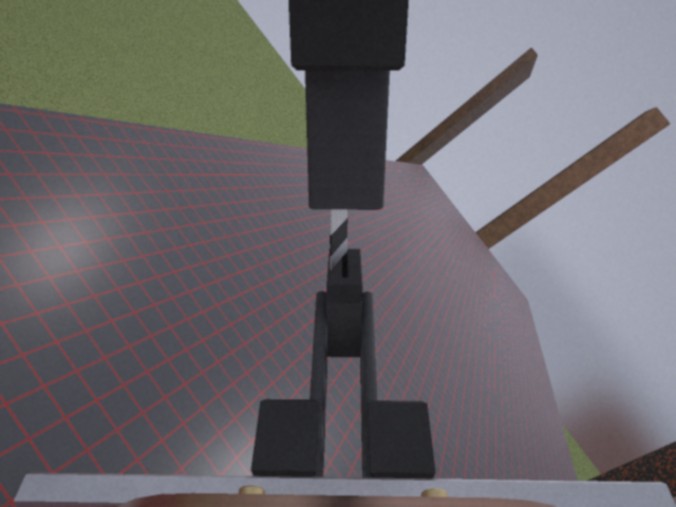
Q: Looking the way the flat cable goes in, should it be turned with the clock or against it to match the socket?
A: Against it
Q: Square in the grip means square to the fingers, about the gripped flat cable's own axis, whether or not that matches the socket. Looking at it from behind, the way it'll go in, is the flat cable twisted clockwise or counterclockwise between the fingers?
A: clockwise
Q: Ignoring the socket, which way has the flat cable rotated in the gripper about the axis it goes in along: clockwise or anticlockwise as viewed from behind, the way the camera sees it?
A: clockwise
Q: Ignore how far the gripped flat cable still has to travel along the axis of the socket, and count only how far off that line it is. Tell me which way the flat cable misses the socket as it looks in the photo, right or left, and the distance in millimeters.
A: Left, 1.5 millimeters
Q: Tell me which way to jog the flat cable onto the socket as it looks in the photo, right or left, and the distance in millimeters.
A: Right, 1.5 millimeters
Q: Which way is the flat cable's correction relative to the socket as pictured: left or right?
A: Right
